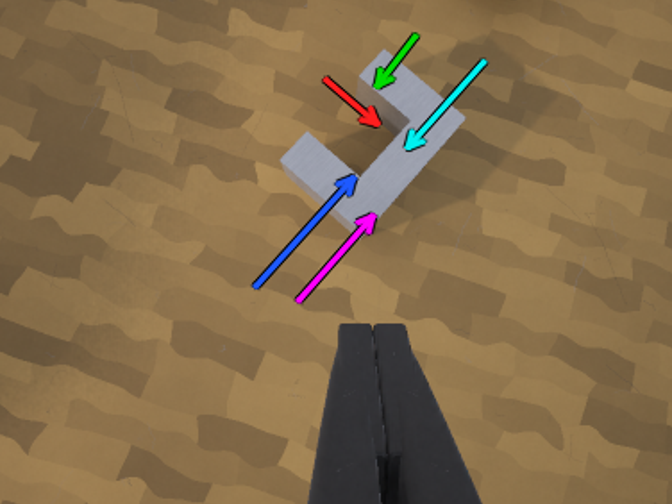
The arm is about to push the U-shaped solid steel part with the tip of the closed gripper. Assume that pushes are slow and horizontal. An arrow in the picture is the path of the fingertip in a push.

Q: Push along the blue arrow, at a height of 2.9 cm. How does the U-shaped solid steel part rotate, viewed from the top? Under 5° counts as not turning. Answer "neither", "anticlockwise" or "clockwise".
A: neither
